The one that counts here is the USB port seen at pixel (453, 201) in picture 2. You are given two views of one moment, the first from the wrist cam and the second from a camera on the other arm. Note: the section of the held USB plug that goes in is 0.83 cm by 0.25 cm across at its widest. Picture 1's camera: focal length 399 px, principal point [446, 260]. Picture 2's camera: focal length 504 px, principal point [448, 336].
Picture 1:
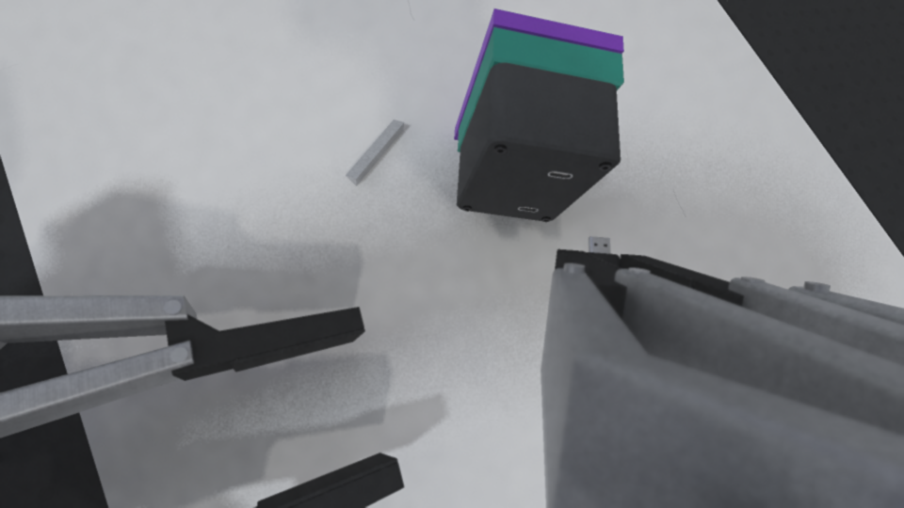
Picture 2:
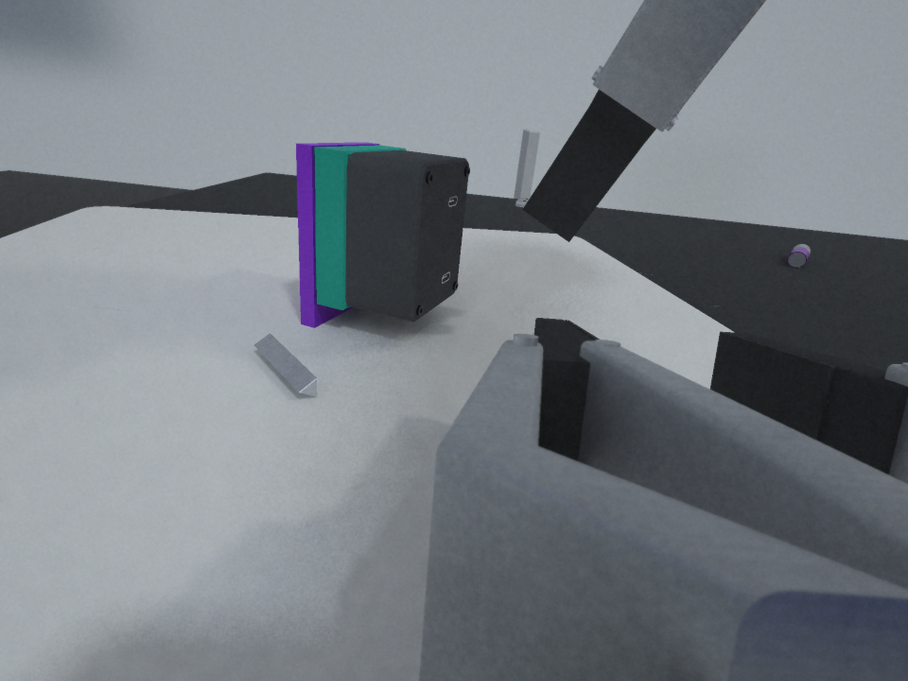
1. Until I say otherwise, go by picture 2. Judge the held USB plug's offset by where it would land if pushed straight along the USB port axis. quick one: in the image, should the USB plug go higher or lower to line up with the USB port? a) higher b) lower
b
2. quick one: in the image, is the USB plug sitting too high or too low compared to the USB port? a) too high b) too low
a
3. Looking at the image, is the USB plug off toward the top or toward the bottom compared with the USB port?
It's off toward the top of the image.
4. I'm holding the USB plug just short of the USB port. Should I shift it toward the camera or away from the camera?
I should shift it toward the camera.
